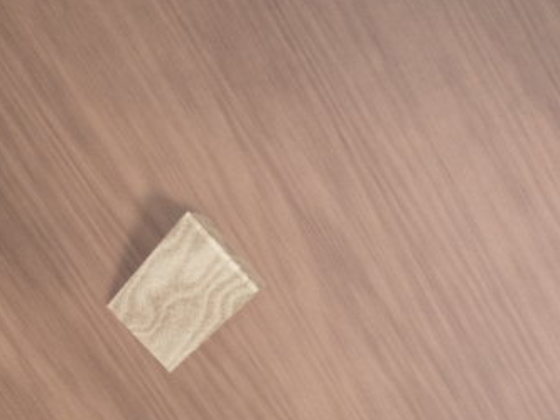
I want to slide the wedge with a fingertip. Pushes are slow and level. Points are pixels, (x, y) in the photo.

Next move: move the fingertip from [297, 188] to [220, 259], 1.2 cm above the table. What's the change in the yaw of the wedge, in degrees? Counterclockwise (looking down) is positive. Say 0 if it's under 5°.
0
